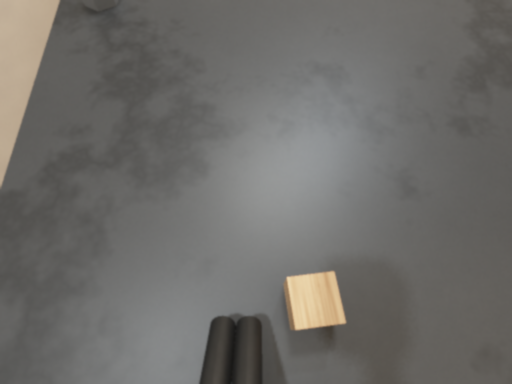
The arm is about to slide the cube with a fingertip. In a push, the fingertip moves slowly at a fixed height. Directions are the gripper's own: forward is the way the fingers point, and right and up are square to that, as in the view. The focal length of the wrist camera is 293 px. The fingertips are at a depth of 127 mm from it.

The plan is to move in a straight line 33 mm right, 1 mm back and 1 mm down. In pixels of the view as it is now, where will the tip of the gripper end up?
(313, 326)

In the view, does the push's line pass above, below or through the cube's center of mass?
Below it

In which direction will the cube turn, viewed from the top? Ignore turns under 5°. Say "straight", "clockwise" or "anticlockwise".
anticlockwise
